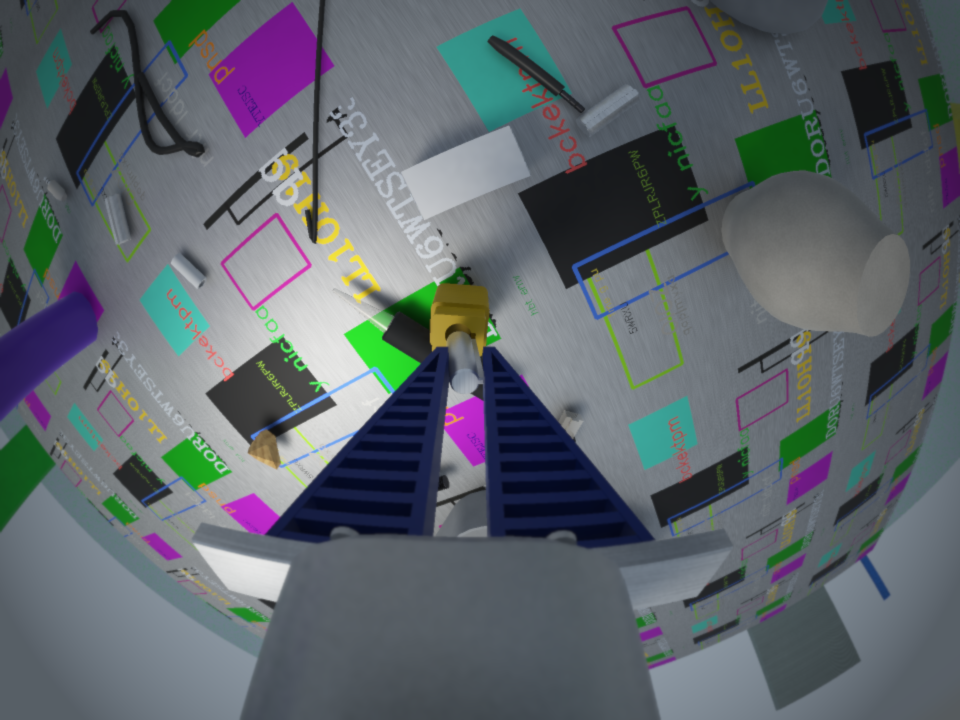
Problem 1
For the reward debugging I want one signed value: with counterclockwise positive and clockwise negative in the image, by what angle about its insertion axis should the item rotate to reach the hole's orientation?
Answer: -4.7°

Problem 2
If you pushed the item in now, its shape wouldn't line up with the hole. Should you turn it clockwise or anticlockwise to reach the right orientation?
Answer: Turn it clockwise.

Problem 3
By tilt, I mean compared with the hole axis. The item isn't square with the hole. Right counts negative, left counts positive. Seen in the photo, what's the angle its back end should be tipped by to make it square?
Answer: 6.1°

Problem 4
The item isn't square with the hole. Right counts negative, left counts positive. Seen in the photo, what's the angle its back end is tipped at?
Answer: -6.1°

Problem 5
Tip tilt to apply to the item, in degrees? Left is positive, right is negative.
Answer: -6.1°

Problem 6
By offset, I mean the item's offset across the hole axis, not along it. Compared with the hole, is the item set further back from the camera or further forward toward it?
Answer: Further back
